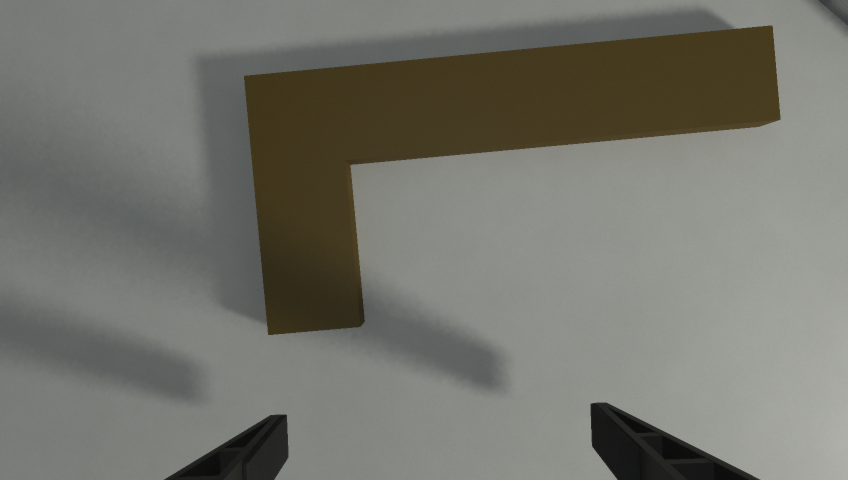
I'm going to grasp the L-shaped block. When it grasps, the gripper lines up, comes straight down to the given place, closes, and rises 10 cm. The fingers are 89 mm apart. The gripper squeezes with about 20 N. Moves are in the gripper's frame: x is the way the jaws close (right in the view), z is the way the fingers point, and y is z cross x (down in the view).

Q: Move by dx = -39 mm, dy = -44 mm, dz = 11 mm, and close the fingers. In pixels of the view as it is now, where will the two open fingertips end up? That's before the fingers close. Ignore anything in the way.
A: (170, 287) and (451, 276)

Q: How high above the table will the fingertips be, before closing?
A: 6 mm

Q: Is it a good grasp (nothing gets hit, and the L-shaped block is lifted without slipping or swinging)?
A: Yes.

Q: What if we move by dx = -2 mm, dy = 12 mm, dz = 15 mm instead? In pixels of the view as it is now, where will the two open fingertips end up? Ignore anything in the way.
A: (295, 453) and (570, 443)

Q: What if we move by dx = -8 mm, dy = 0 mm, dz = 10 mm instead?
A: (271, 424) and (555, 414)

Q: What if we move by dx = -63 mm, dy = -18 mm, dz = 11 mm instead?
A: (97, 371) and (376, 360)
